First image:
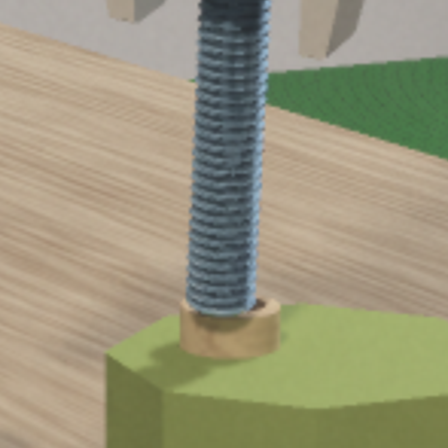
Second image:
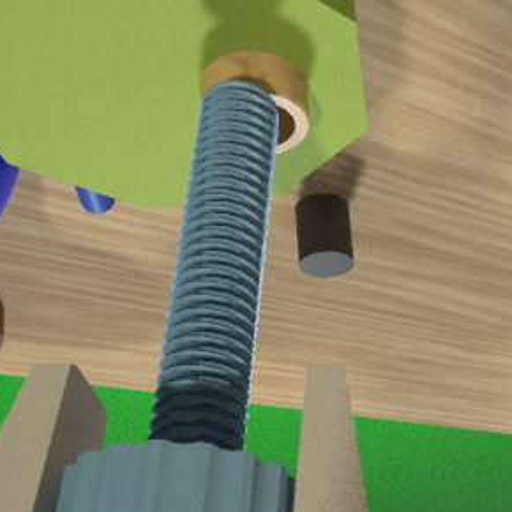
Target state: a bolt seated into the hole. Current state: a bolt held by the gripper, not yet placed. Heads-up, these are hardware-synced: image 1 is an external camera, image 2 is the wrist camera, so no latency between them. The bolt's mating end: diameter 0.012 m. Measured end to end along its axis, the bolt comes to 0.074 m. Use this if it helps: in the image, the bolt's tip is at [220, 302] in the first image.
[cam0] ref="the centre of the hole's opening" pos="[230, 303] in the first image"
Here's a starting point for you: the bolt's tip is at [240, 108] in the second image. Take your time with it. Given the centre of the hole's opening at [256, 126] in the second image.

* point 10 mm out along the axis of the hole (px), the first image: [230, 246]
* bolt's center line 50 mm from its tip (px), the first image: [234, 21]
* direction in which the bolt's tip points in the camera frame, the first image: [-0.08, 0.89, 0.45]
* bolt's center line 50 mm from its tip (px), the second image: [202, 396]
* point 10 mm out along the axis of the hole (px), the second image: [259, 180]
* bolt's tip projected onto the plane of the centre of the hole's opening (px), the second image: [240, 97]
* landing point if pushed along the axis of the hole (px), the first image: [220, 314]
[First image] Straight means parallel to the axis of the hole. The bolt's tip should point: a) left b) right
b
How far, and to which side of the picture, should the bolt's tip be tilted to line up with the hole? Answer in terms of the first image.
2° to the right
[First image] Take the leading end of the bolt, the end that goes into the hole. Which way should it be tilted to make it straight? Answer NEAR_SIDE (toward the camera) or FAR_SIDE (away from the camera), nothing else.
NEAR_SIDE
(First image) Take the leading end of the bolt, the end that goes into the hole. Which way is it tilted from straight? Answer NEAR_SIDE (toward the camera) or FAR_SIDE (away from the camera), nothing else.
FAR_SIDE
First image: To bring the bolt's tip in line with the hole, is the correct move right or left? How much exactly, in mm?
right, 2 mm
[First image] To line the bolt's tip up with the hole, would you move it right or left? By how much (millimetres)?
right, 2 mm
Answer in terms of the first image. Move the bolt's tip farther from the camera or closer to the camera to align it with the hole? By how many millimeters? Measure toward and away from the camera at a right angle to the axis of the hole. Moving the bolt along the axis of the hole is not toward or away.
farther, 7 mm
